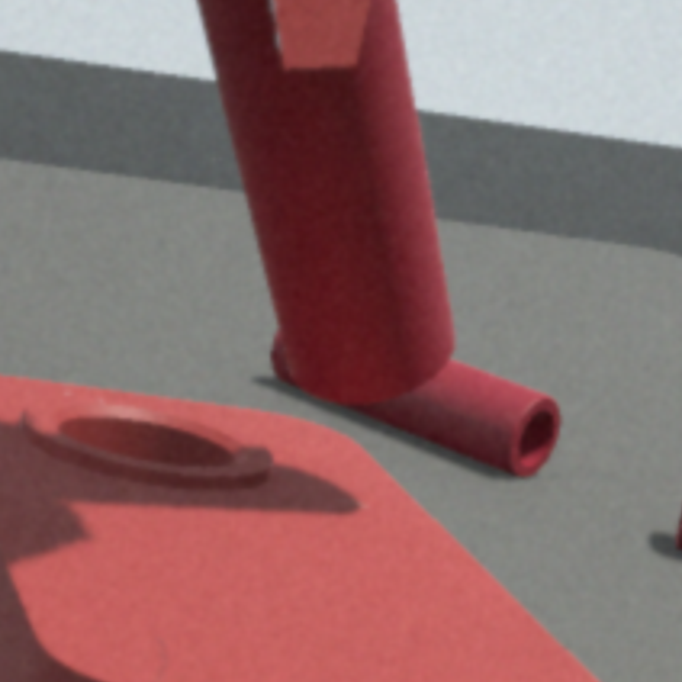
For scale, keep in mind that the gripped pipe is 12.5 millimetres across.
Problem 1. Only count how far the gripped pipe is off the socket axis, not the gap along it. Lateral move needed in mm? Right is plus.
-14.9 mm
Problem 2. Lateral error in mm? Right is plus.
14.9 mm
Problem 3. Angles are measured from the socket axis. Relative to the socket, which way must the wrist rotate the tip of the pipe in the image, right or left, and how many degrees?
Left, 21 degrees
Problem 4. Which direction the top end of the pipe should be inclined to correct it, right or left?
It should be inclined to the right.
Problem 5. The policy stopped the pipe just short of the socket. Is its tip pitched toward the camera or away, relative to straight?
Its tip is pitched away from the camera.
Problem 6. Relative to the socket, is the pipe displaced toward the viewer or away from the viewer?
Toward the viewer
